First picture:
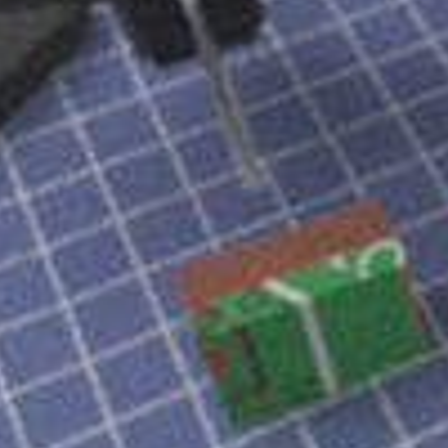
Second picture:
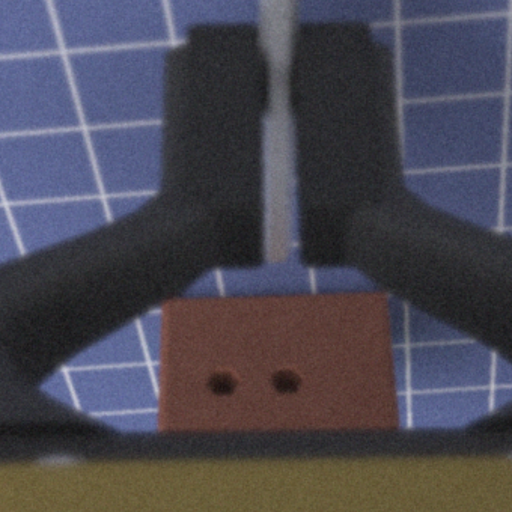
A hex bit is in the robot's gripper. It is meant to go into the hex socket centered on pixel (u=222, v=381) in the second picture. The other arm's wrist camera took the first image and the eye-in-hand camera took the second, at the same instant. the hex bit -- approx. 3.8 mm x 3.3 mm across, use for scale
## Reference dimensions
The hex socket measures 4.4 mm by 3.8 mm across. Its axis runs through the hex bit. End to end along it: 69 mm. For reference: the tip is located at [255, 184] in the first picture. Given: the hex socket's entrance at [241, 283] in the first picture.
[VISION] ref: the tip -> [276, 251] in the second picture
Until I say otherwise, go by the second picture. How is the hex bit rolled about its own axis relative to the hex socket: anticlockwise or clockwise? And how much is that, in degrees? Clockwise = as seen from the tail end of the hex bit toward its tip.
1 degree anticlockwise
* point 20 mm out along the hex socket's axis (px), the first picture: [207, 192]
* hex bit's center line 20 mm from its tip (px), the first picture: [221, 90]
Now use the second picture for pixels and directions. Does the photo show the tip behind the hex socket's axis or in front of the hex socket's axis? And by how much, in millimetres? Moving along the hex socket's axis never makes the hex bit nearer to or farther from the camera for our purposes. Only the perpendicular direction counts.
4.0 mm behind
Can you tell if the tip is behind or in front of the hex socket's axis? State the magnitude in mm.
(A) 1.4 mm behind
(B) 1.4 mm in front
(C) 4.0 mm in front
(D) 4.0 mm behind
D
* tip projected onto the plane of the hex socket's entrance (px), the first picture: [294, 282]
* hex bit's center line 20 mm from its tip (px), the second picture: [277, 163]
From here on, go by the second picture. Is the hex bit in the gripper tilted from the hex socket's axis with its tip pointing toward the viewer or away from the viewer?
away
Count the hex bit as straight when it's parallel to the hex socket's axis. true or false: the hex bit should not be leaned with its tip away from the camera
true
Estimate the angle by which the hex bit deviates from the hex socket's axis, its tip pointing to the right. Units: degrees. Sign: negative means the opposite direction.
-1
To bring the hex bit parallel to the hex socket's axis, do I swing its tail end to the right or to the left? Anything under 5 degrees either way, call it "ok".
ok
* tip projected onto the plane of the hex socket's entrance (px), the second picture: [279, 352]
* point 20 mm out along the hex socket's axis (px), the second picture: [214, 291]
